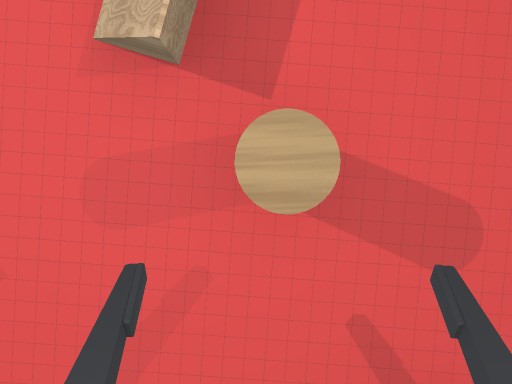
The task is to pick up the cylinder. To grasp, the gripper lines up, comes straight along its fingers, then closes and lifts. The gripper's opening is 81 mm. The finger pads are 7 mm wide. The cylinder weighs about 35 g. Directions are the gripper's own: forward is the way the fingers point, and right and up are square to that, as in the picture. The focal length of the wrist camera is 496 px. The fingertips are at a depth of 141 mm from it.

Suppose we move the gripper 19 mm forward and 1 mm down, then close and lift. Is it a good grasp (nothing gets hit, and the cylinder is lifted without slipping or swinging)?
No.

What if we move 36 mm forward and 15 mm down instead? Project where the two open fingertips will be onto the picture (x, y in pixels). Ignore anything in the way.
(169, 223) and (394, 224)

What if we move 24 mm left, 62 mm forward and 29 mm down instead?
(122, 206) and (316, 208)

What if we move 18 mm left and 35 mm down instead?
(105, 343) and (353, 344)

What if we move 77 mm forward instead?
(179, 129) and (379, 130)

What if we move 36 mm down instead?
(160, 345) and (406, 346)

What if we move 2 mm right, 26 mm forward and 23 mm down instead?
(172, 259) and (401, 261)

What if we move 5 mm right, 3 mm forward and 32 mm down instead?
(177, 329) and (423, 330)

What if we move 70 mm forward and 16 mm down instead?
(180, 171) and (376, 172)
